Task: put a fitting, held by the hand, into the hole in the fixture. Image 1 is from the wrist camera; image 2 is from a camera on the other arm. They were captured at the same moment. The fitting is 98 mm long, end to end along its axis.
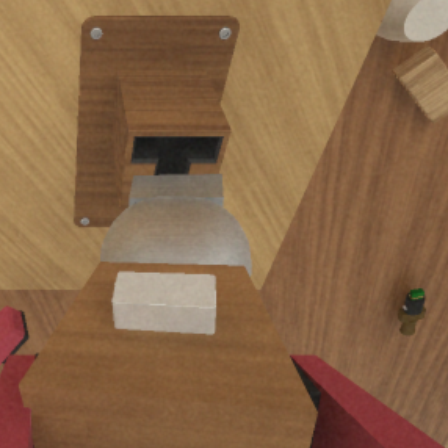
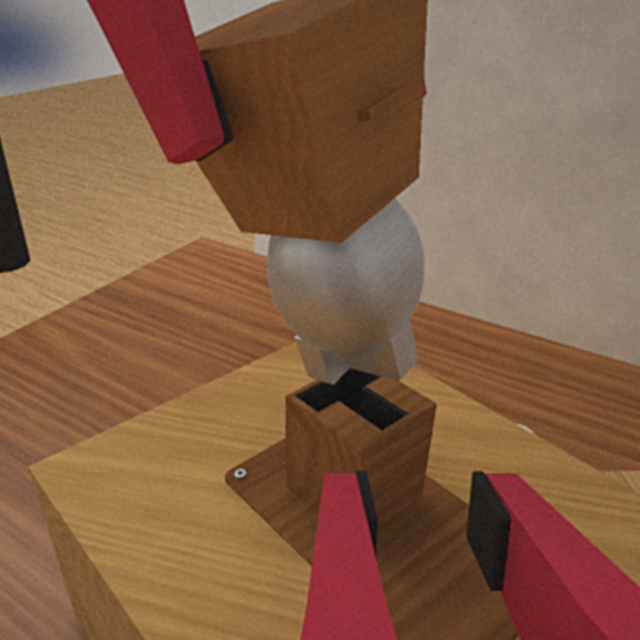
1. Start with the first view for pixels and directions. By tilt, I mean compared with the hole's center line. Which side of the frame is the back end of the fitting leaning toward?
Left

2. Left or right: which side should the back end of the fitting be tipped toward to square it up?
Right

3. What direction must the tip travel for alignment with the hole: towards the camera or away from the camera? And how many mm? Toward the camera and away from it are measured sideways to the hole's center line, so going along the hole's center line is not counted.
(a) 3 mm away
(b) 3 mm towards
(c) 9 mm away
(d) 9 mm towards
b

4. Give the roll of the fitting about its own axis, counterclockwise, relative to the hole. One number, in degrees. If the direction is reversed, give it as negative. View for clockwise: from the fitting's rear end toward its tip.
9

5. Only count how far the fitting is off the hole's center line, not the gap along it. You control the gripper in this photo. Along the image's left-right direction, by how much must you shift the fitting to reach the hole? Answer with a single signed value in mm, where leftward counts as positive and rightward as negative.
-1 mm

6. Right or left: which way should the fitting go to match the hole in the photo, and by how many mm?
Right, 1 mm

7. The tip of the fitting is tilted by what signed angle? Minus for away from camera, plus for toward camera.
-13°

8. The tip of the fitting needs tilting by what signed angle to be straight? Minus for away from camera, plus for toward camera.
+13°
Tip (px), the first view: [177, 209]
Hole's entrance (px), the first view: [171, 171]
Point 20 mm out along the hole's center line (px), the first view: [181, 209]
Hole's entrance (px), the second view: [360, 398]
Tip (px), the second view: [370, 361]
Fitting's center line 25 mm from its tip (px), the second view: [352, 293]
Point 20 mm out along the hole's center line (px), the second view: [364, 347]
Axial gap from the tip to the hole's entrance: 16 mm
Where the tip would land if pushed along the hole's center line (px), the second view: [367, 404]
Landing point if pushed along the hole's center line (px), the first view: [169, 178]
